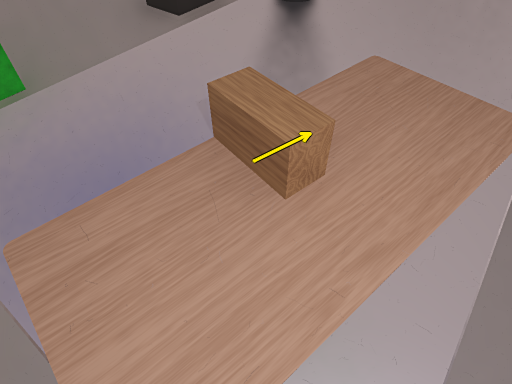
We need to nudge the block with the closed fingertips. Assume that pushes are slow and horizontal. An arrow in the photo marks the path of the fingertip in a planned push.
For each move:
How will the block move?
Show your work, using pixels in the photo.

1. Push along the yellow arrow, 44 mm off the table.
Center of mass: [266, 129]
Path: [254, 160] to [309, 133]
Looking along the push, its line passes 40 mm right of the center of mass.
Pushing on the right turns it counterclockwise.
Answer: It slides, and turns counterclockwise by about 45° (seen from above).
